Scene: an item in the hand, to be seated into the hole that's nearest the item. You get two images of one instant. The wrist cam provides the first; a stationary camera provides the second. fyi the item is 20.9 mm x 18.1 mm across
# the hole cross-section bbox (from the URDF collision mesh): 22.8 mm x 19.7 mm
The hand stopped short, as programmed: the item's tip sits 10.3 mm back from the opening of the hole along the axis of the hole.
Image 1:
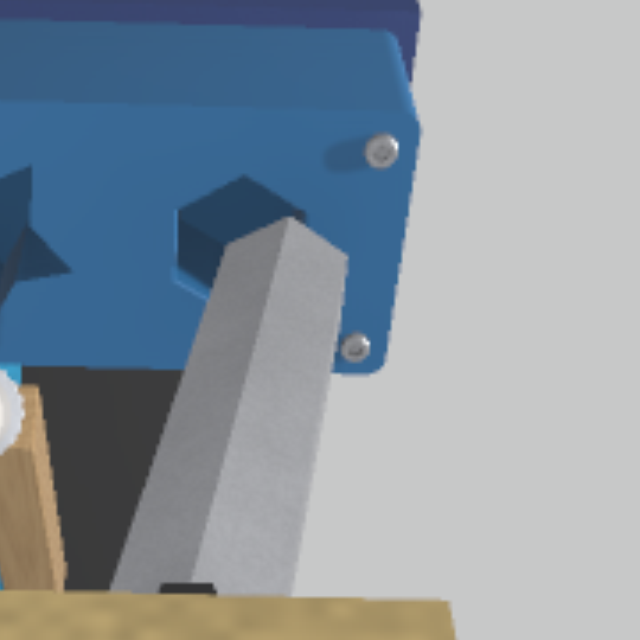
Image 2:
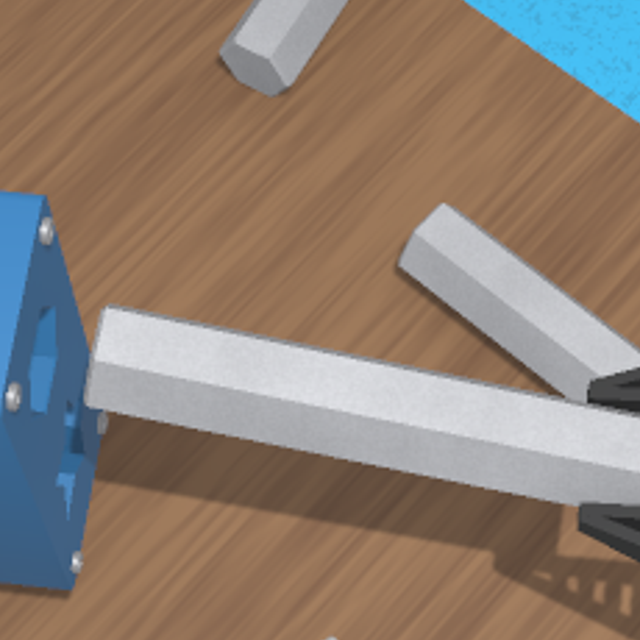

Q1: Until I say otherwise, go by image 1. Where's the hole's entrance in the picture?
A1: (239, 248)
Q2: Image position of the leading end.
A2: (285, 280)
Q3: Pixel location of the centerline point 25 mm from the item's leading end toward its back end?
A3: (264, 362)
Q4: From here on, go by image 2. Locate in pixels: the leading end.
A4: (93, 353)
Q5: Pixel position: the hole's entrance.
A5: (43, 362)
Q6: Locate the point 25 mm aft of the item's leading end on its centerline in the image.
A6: (229, 381)
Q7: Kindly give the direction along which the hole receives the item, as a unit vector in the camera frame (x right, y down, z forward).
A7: [-0.99, -0.11, 0.06]
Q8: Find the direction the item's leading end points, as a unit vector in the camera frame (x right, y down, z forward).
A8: [-0.98, -0.20, -0.07]
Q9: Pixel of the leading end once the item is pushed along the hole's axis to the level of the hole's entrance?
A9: (37, 347)
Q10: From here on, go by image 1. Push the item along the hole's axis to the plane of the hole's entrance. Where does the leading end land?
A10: (282, 248)
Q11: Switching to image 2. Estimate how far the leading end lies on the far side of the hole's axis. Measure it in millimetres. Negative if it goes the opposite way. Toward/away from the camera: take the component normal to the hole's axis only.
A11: -6.3
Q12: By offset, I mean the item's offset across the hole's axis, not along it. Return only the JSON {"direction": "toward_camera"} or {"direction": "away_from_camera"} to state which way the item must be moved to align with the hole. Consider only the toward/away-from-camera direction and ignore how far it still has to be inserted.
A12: {"direction": "away_from_camera"}
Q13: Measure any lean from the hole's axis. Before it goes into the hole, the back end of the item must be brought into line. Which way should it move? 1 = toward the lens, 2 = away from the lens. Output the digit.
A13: 1
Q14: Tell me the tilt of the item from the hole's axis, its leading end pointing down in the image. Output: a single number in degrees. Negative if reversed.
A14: -6
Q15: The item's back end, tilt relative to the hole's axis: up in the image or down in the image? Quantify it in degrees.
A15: 6° down
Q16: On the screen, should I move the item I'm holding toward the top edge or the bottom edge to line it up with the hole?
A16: bottom
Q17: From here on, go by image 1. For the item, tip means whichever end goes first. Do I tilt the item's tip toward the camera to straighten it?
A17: Yes.
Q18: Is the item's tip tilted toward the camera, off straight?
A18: No.
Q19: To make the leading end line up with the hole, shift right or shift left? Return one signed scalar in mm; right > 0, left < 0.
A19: -6.8
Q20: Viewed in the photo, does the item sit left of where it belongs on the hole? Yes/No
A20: No
